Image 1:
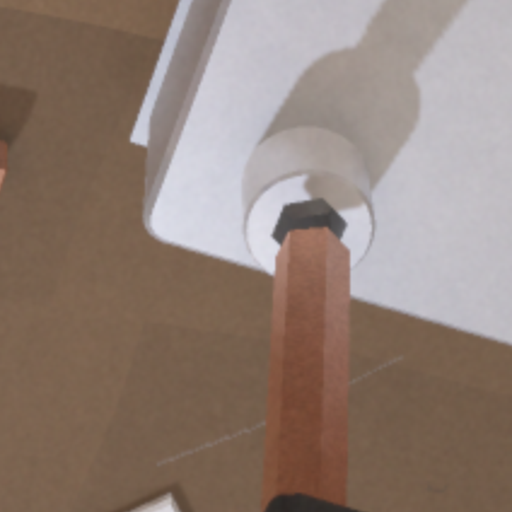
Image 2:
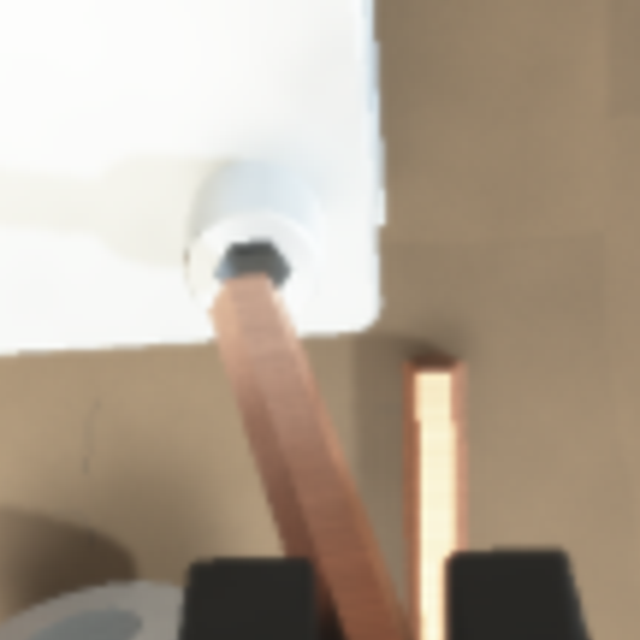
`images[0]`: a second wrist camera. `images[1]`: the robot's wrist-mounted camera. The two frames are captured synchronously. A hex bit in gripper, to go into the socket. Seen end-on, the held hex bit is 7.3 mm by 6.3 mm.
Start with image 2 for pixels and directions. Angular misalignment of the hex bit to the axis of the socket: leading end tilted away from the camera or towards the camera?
away
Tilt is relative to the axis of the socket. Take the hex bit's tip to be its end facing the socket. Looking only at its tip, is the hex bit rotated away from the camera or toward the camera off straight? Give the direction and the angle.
Away from the camera, 2°
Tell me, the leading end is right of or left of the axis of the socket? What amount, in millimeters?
left, 1 mm
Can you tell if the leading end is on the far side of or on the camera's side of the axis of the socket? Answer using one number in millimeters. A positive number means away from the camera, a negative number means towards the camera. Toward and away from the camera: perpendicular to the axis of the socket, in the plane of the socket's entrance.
0
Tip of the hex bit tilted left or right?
Left
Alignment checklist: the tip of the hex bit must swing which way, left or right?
right
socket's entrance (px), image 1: (309, 230)
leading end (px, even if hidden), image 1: (312, 250)
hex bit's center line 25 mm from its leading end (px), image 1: (306, 440)
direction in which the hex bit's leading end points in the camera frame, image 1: [0.07, -0.68, 0.73]
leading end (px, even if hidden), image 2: (245, 302)
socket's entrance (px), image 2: (253, 271)
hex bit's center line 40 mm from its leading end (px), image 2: (341, 578)
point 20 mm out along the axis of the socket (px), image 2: (249, 396)
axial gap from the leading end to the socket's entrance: 5 mm
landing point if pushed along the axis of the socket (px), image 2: (246, 273)
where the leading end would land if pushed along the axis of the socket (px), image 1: (310, 224)
